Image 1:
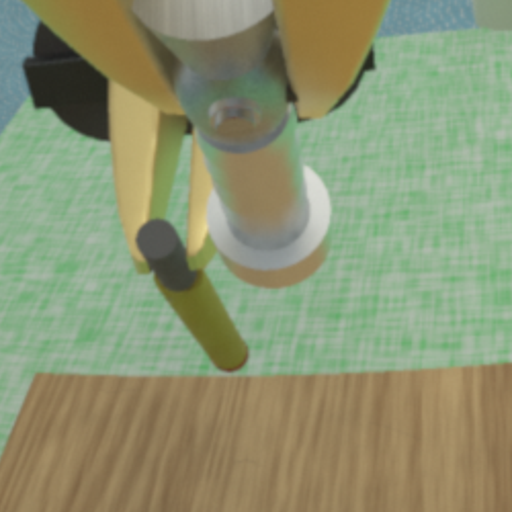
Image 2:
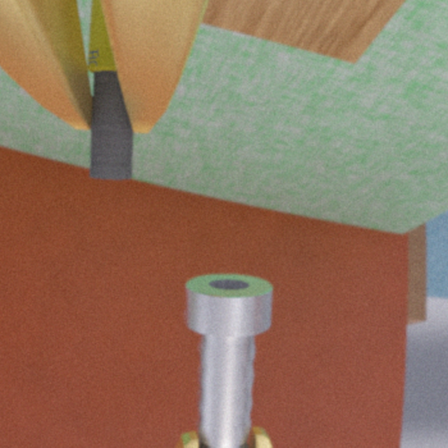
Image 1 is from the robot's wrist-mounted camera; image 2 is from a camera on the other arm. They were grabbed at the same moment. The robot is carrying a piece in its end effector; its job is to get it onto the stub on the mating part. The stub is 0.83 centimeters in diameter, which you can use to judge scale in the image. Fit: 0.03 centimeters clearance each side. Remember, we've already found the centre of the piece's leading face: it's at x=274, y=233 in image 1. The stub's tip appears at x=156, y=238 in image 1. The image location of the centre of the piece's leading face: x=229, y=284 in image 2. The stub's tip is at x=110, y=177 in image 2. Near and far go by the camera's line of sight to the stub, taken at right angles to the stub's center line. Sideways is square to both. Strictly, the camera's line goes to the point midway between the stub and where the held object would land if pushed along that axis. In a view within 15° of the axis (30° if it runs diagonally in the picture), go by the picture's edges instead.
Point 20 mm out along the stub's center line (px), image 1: x=130, y=195
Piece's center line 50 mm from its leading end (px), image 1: x=229, y=59
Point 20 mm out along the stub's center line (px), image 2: x=109, y=276
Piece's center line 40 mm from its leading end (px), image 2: x=222, y=438
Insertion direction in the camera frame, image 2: [0.03, -1.00, 0.06]
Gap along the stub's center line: 23.8 mm
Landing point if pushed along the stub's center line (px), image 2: x=233, y=177
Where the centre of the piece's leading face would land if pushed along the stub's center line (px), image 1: x=287, y=280
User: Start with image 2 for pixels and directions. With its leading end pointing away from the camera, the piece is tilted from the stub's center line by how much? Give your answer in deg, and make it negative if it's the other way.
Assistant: +1
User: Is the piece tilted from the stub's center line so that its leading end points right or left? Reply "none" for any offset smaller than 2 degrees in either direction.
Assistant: none
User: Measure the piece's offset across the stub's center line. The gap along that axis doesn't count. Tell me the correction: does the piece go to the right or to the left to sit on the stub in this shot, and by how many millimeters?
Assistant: To the left, 25.0 millimeters
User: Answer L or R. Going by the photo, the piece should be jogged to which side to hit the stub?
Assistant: L
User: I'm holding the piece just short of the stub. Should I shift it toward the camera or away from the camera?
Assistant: I should shift it toward the camera.
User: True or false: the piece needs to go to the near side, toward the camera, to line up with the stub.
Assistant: True
